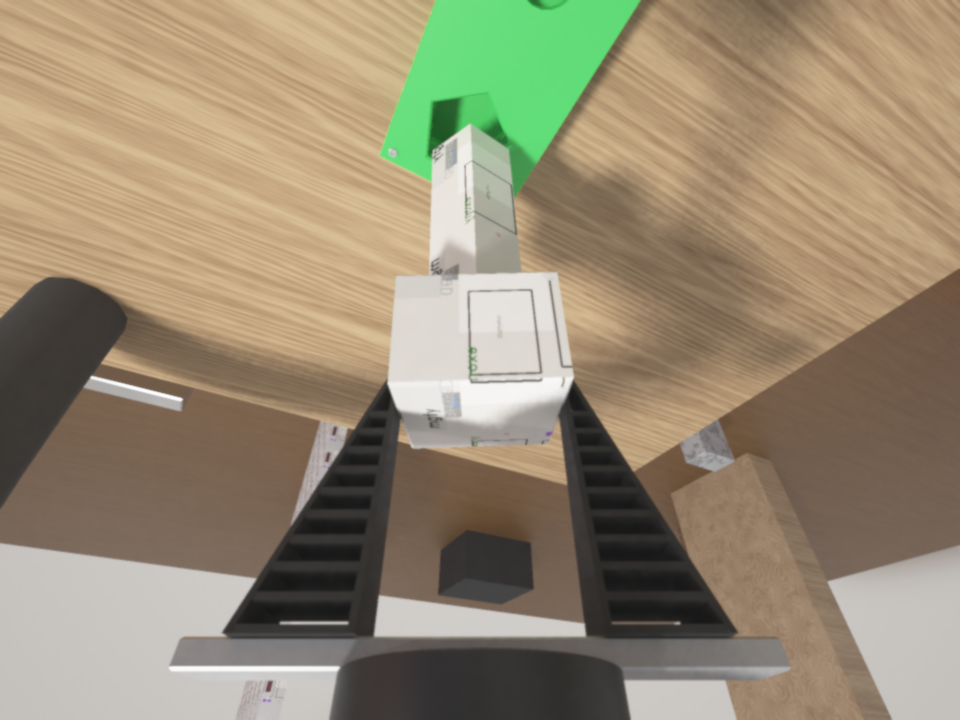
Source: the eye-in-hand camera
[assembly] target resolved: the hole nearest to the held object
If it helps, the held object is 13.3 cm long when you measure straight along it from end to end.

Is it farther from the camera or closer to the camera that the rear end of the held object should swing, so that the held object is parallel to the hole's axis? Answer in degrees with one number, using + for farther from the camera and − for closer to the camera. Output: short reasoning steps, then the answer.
If it were straight, the held object would be seen about 25° from end-on
It's seen about 36° from end-on
Its rear end leans 36 - 25 = 11° farther from the camera, so its tip points closer to the camera
Final answer: -11
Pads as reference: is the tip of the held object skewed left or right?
left
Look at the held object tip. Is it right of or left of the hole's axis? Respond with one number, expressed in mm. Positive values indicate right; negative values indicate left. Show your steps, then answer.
Tip at (471, 161), hole at (466, 137)
Gap along the axis ≈ 13.5 mm
Pushed straight in, it lands at (471, 148)
Its miss has a component of 6.0 px right
Scale that way ≈ 2.04 px/mm
Offset = 6.0 / 2.04 = 2.9 mm
Final answer: 2.9
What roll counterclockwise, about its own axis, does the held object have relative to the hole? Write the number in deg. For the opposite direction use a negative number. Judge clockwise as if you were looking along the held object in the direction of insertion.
28
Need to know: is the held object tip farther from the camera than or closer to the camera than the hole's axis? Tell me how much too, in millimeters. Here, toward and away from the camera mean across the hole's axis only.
5.1 mm farther
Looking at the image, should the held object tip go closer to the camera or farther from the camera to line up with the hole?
closer
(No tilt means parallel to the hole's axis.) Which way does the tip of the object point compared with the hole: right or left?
Left
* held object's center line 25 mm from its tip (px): (472, 196)
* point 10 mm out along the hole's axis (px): (465, 146)
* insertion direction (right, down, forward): [0.01, -0.75, 0.67]
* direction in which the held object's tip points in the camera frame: [-0.03, -0.86, 0.51]
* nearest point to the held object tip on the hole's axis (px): (465, 149)
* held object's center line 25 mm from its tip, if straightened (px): (469, 186)
